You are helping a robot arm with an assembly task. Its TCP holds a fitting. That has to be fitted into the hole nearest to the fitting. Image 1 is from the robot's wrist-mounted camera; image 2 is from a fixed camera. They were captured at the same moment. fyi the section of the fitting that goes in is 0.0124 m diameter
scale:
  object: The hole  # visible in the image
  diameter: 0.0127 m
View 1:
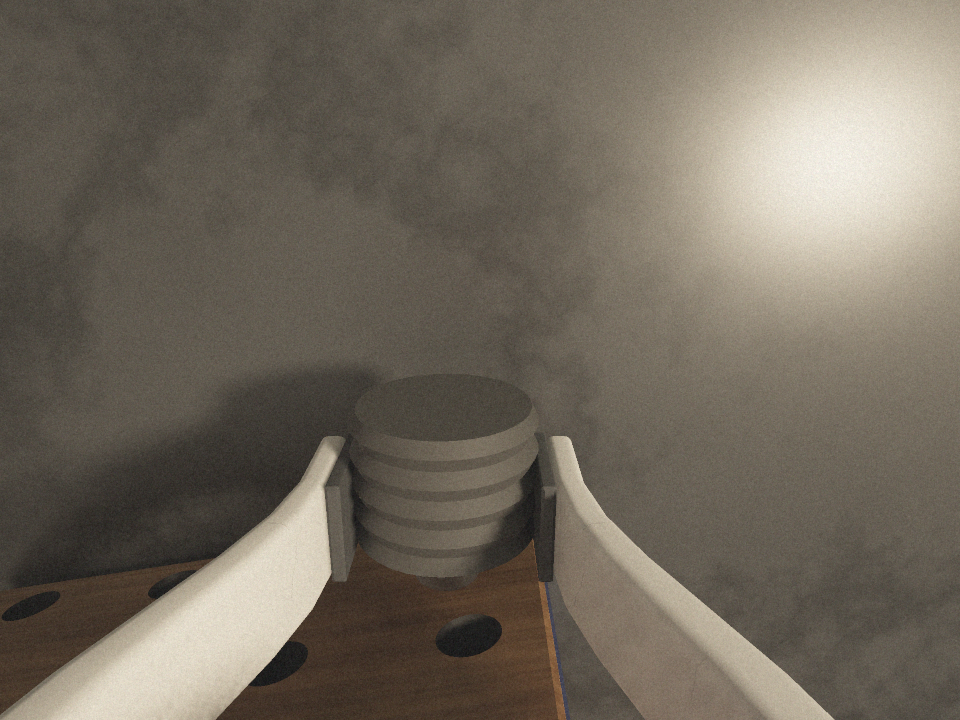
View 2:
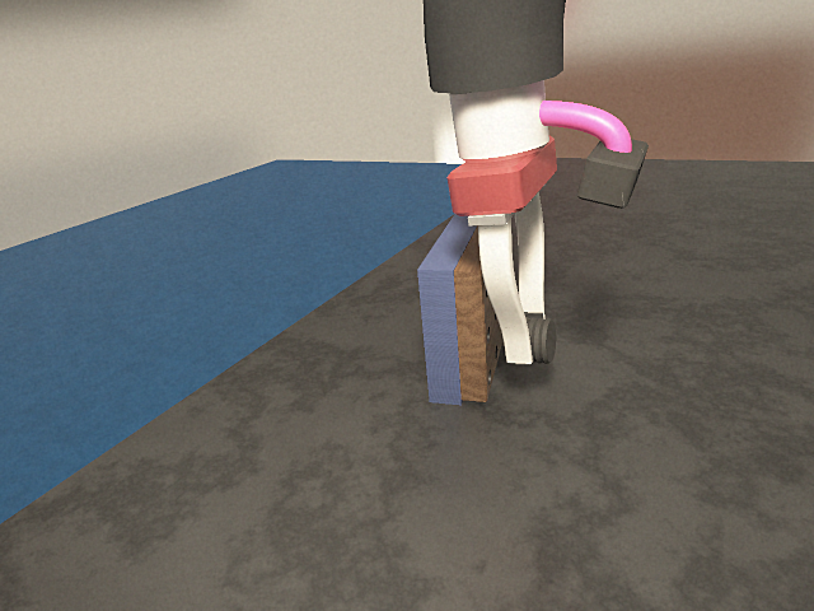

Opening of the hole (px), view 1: [468, 634]
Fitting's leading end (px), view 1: [447, 570]
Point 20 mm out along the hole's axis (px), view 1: [449, 537]
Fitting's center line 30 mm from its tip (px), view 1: [444, 426]
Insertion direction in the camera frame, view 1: [0.17, 0.96, 0.21]
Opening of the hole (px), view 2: [488, 335]
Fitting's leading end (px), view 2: [504, 339]
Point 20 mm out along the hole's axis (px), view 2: [516, 336]
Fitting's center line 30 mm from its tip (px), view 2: [545, 340]
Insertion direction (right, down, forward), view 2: [-0.96, -0.05, 0.29]
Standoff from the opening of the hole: 11.4 mm
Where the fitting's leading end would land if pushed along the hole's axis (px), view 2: [489, 338]
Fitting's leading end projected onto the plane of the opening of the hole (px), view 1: [457, 623]
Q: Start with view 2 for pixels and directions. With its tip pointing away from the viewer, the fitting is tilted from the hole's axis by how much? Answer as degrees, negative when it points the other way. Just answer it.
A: 11
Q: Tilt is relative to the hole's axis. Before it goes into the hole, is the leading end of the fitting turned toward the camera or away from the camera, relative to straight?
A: away
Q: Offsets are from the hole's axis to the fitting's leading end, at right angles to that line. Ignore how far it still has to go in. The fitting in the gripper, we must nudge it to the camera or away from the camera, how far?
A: To the camera, 3.9 mm.
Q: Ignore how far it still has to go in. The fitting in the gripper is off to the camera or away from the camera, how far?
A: Away from the camera, 3.9 mm.
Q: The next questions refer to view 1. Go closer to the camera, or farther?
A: Closer.
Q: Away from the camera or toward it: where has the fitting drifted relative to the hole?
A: Away from it
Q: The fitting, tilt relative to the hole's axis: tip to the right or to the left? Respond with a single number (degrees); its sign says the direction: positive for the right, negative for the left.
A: -9
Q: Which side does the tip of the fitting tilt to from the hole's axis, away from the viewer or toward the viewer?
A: Away
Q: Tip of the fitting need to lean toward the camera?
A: Yes
